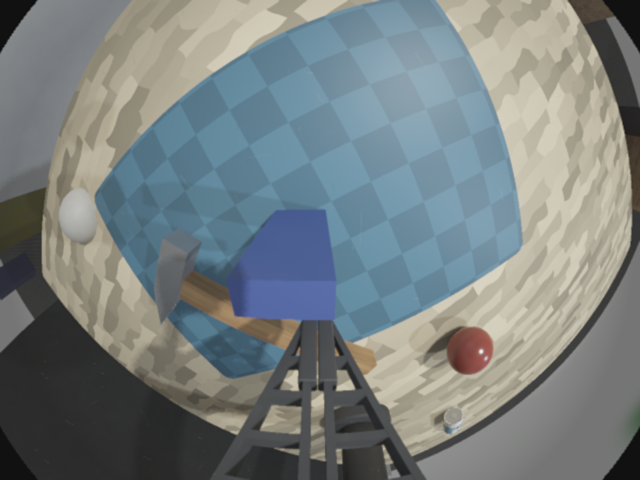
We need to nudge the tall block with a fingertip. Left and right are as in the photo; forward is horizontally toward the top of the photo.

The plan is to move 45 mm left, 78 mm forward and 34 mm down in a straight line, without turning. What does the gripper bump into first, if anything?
The tall block
